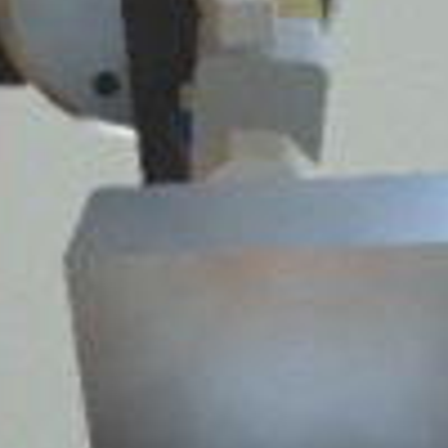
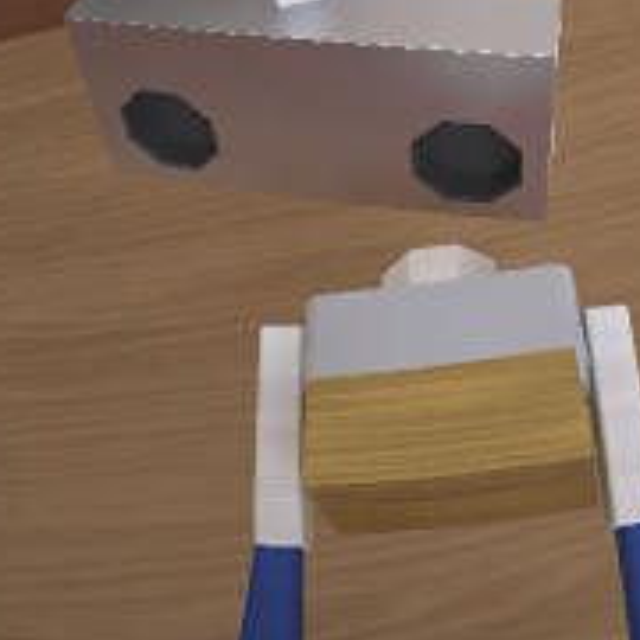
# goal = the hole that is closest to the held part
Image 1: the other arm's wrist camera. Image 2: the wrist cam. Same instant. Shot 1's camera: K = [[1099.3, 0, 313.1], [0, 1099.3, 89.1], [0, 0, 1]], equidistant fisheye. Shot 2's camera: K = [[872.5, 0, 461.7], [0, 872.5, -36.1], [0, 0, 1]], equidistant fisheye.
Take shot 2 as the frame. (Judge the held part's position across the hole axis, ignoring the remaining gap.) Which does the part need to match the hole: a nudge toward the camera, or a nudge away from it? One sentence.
It needs a nudge away from the camera.
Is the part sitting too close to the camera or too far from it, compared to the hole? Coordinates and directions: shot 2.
Too close
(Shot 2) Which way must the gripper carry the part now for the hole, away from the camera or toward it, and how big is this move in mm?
Away from the camera, 1.6 mm.
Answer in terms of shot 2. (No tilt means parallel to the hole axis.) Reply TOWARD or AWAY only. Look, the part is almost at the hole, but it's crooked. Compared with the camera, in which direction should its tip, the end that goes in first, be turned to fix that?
TOWARD
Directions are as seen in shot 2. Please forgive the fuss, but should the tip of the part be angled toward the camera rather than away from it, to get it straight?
Yes
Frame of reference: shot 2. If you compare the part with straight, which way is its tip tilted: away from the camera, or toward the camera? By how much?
Away from the camera, 2 degrees
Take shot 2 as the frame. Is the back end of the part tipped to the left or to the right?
right
